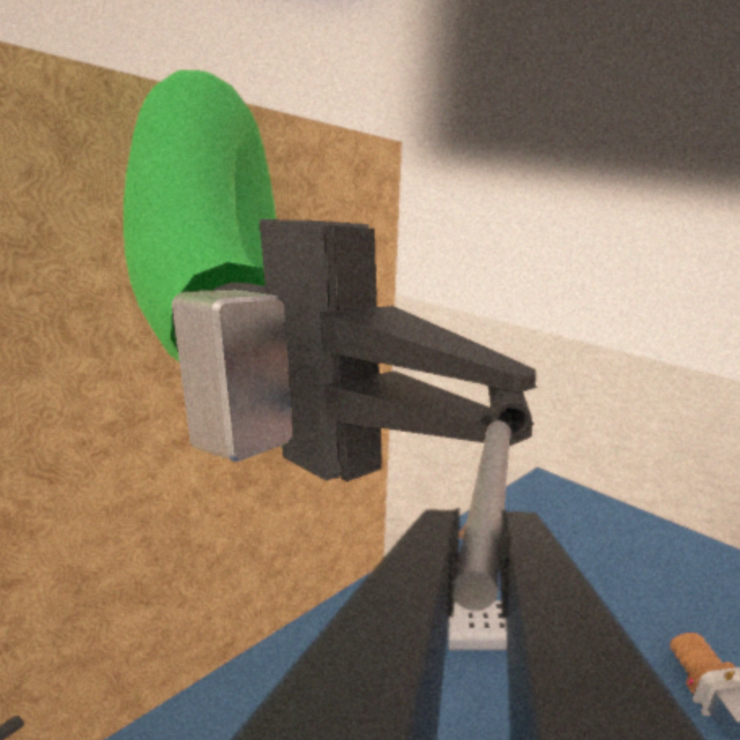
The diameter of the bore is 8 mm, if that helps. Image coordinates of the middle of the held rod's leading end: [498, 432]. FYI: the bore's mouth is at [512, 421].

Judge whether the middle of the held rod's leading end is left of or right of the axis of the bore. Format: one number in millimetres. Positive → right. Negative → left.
-4.6
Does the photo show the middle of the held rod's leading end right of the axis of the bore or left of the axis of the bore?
left
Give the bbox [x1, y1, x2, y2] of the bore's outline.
[499, 408, 525, 433]
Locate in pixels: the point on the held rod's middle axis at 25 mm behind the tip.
[493, 464]
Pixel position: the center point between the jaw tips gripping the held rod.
[479, 536]
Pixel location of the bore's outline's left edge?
[499, 423]
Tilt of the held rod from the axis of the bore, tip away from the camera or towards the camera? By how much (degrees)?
3.6 deg away
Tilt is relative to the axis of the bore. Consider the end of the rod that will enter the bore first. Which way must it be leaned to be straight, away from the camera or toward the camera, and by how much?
Toward the camera, 3.6°
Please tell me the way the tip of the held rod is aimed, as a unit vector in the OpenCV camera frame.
[0.06, -0.29, 0.96]
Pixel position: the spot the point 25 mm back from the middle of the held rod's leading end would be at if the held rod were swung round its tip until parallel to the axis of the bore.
[504, 468]
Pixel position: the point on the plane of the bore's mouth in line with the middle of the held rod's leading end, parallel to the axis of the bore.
[497, 427]
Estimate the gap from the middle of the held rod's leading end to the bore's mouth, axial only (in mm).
4.0
